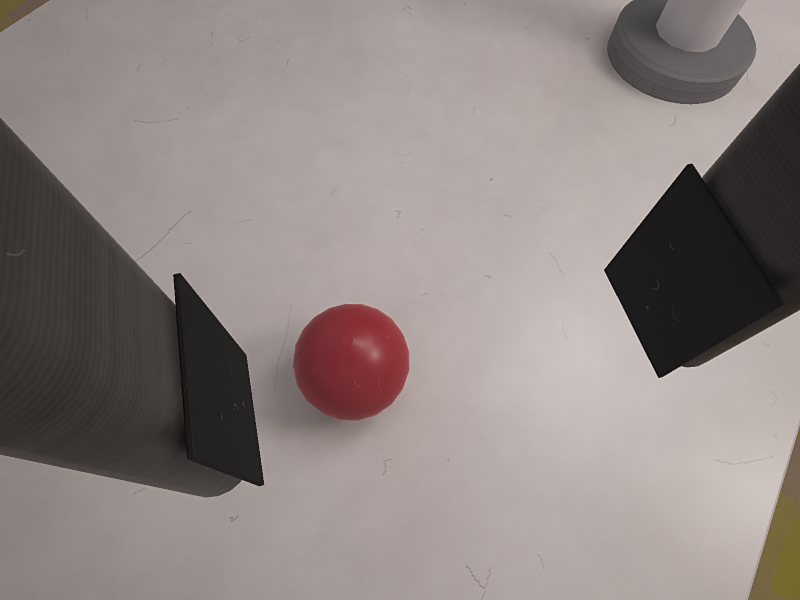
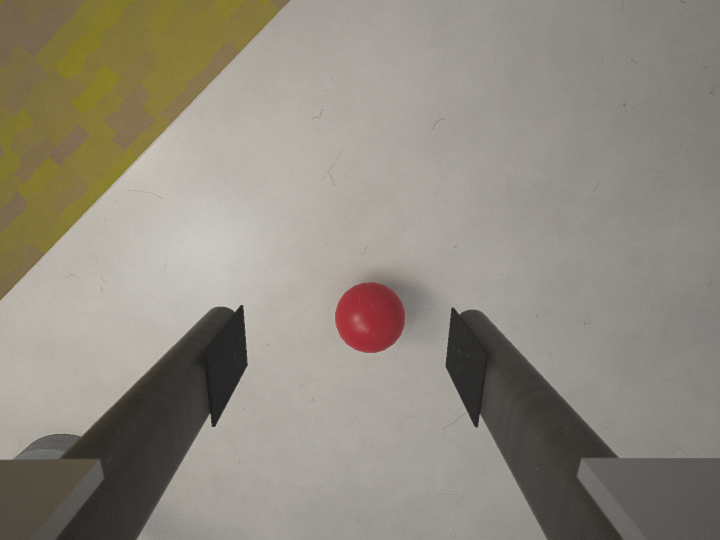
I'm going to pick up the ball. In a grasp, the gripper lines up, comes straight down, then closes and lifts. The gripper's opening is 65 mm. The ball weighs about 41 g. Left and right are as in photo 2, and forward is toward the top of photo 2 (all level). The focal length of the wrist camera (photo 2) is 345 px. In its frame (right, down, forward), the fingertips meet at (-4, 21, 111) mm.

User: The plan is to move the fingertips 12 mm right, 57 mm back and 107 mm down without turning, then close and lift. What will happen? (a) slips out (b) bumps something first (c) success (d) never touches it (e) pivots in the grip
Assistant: a
